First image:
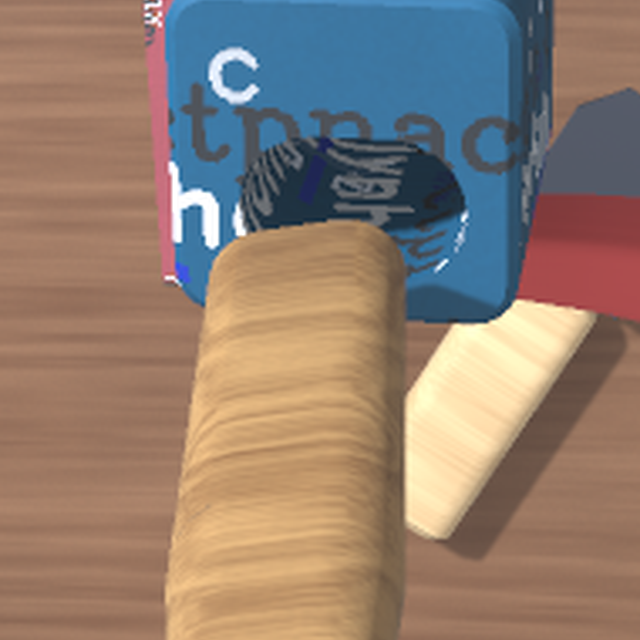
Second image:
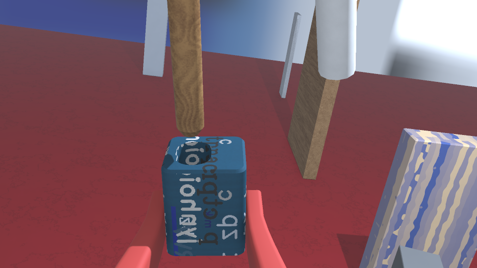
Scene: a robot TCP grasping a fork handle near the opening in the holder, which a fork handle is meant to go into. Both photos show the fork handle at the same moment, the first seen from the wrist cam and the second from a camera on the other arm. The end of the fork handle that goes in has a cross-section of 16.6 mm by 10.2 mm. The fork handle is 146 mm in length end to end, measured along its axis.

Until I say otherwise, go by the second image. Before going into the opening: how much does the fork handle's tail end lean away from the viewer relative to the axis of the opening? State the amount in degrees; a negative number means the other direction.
-7
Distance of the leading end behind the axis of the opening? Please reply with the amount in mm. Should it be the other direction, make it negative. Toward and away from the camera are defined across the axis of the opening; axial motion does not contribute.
2.7
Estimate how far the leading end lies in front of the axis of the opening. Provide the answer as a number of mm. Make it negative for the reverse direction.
-2.7
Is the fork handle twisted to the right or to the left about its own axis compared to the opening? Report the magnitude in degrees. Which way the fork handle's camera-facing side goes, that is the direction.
9° right
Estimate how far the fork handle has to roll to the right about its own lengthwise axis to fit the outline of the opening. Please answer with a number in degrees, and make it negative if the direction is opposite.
-9
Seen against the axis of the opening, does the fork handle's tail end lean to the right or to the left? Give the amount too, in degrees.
1° left
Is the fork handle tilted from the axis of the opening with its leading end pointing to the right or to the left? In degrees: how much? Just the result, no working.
1° right
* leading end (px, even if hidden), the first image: (309, 260)
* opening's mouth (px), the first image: (352, 210)
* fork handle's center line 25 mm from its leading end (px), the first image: (299, 396)
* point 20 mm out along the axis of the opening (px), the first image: (318, 309)
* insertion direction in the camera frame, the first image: [0.12, -0.45, 0.88]
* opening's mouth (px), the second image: (193, 152)
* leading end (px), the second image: (190, 130)
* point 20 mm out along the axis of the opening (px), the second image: (191, 103)
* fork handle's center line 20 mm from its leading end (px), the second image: (187, 82)
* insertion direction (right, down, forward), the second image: [-0.01, 0.92, 0.40]
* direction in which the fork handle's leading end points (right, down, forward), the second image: [-0.01, 0.86, 0.51]
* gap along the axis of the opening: 8.2 mm
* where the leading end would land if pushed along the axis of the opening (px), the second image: (191, 149)
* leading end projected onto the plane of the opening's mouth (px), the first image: (323, 221)
